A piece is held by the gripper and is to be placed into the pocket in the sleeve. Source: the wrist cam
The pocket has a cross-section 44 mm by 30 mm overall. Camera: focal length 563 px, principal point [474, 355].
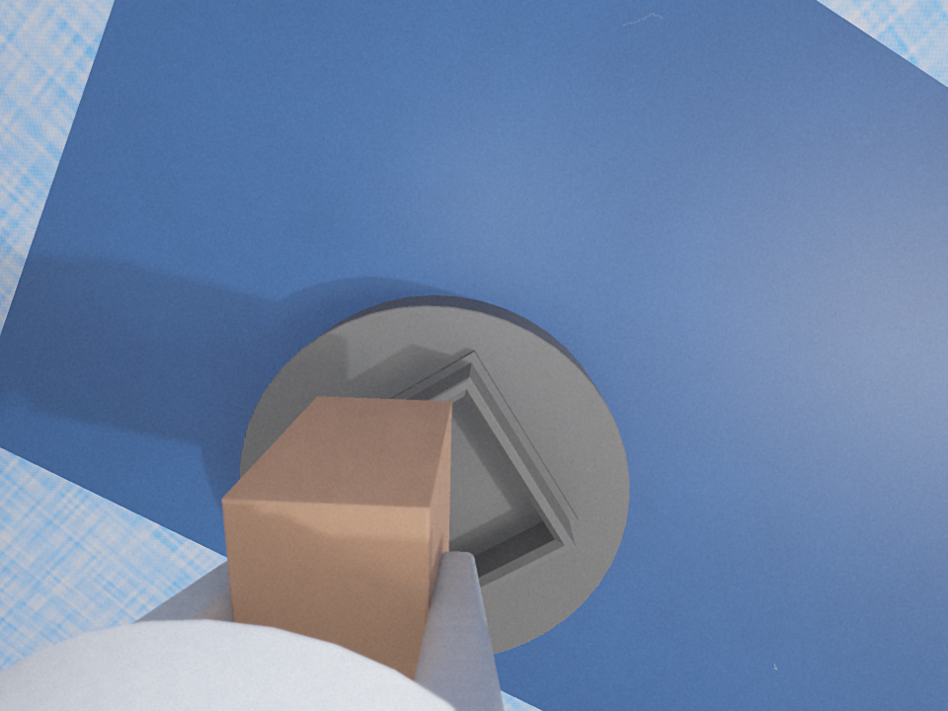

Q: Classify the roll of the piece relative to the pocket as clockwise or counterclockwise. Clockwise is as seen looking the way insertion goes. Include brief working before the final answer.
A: Across its leading end, its midline runs from [323, 486] to [448, 491]
Matched to the pocket, that would run from [334, 517] to [438, 460]
So it's rolled about 33° clockwise
So: clockwise

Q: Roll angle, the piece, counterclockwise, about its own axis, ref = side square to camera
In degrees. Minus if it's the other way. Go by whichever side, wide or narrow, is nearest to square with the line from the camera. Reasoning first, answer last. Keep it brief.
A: Across its leading end, its midline runs from [323, 486] to [448, 491]
Square to the camera, that would run from [326, 467] to [444, 510]
So it's rolled about 19° counterclockwise
So: 19

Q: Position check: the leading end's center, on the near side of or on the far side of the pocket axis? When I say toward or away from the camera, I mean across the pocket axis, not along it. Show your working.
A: Leading end at [385, 489], pocket at [458, 501]
Gap along the axis ≈ 11.6 mm
Pushed straight in, it lands at [394, 466]
Its miss has a component of 20.0 px to the near side
Scale that way ≈ 3.73 px/mm
Offset = 20.0 / 3.73 = 5.4 mm
So: near side

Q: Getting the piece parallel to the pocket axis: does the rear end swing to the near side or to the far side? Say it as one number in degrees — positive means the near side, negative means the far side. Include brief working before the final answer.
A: If it were straight, the piece would be seen about 30° from end-on
It's seen about 30° from end-on
Its rear end leans 30 - 30 = 0°
So: 0

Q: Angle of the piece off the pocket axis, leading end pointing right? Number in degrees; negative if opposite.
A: 0

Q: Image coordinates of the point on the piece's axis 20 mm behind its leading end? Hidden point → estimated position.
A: [366, 540]

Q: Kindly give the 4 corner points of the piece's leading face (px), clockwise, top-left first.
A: [320, 397], [449, 402], [446, 573], [327, 568]

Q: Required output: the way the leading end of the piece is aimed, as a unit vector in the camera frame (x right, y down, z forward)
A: [0.03, -0.25, 0.97]

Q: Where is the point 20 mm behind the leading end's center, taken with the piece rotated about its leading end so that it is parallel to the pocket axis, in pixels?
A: [366, 540]

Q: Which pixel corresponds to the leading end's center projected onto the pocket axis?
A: [455, 527]
